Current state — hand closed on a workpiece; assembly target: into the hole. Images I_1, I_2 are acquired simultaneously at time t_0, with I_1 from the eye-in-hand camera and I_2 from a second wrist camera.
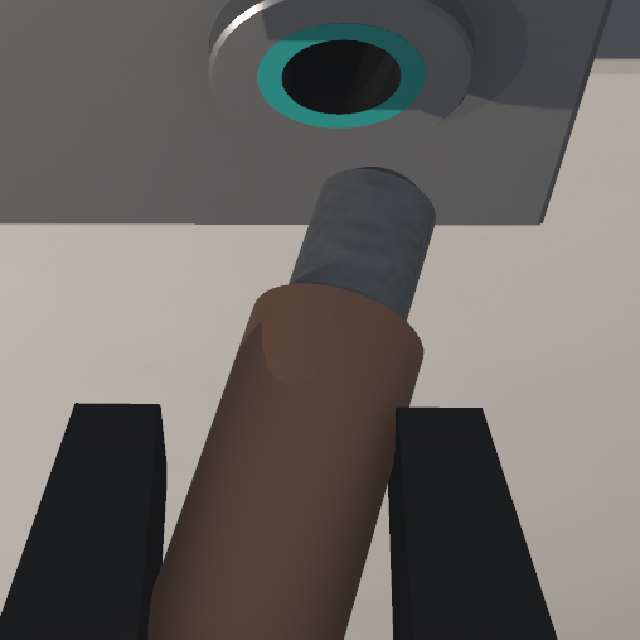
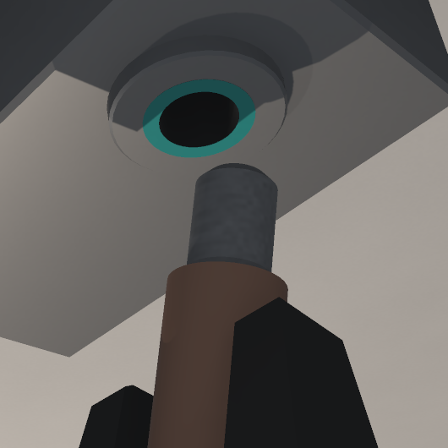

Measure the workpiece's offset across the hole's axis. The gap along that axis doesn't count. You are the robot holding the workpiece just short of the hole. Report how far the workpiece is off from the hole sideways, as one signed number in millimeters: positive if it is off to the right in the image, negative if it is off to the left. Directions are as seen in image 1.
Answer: +3.3 mm
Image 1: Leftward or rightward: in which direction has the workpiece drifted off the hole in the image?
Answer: Rightward
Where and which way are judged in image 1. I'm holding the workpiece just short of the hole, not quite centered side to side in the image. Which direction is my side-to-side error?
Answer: Rightward.
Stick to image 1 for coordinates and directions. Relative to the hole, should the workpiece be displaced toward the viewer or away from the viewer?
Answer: Toward the viewer
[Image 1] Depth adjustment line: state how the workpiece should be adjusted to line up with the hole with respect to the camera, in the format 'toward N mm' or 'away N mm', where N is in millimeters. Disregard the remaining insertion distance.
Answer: toward 1.4 mm
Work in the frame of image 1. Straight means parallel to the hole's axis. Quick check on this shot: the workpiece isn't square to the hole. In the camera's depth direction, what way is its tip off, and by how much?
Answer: Away from the camera, 4°
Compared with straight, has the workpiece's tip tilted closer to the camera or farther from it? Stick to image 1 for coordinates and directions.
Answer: Farther from the camera.
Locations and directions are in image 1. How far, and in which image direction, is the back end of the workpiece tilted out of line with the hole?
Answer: 16° to the left
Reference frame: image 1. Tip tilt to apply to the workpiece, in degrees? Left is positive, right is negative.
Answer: +16°
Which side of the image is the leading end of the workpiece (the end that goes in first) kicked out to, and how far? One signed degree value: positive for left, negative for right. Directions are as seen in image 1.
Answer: -16°
